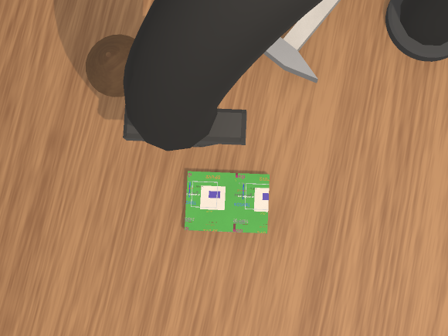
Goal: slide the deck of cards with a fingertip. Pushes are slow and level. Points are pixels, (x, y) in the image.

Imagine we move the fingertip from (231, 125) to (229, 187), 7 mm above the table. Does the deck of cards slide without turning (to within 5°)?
Yes.

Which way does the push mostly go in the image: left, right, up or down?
down
